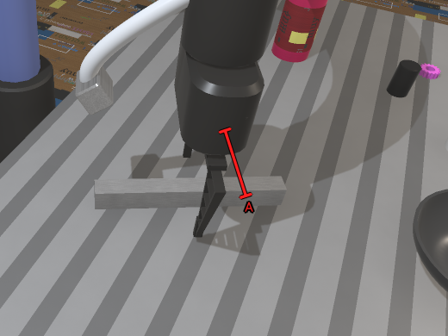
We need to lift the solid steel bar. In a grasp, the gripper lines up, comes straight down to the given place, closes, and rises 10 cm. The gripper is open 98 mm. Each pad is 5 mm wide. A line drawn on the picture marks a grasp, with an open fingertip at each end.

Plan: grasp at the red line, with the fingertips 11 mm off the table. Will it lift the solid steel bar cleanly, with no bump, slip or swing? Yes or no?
No
